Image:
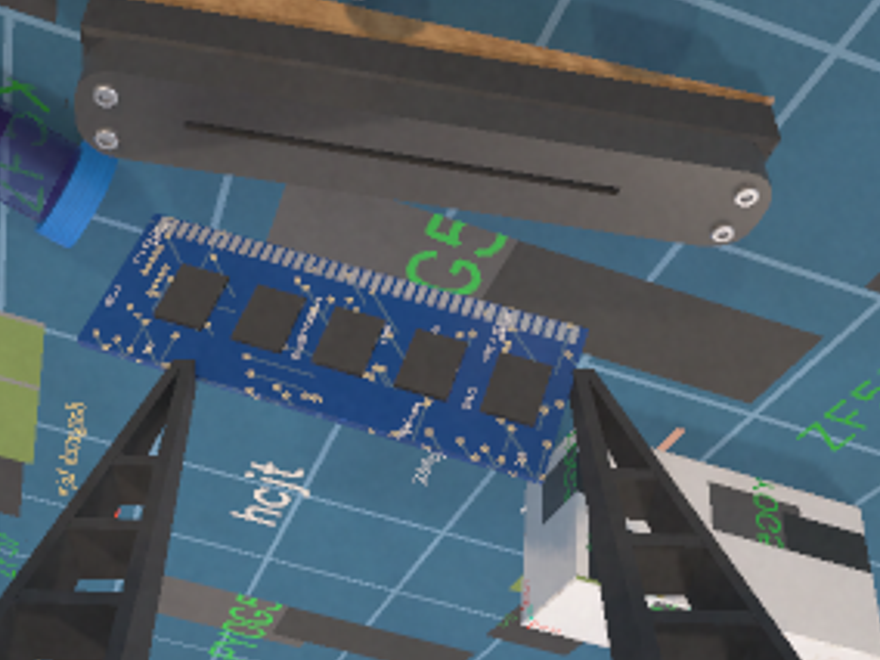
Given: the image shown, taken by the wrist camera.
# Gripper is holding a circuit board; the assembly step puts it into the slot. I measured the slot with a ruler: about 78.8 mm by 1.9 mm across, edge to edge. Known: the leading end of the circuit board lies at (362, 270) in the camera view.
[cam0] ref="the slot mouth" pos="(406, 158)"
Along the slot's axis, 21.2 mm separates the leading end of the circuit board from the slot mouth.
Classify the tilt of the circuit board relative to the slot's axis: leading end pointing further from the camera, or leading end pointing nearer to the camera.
Nearer

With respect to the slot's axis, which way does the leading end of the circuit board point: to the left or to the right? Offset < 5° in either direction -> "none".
Right

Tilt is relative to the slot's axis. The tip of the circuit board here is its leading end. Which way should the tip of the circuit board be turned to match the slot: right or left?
Left

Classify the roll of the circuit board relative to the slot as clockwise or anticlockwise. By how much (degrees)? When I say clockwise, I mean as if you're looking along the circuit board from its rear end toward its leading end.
Anticlockwise, 9°

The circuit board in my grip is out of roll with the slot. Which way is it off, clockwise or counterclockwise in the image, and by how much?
Counterclockwise, by 9°.

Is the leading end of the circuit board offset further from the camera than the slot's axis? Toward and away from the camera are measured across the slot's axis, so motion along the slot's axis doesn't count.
Yes

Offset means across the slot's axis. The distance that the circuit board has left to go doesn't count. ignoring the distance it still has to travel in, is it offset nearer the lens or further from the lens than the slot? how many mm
further from the lens, 6.5 mm

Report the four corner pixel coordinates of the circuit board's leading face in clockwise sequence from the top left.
(163, 214), (578, 325), (576, 331), (165, 220)

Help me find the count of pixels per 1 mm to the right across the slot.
5.6

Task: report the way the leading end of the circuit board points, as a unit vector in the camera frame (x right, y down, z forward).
[0.35, -0.79, 0.50]

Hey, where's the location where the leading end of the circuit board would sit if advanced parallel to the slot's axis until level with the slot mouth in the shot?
(366, 185)
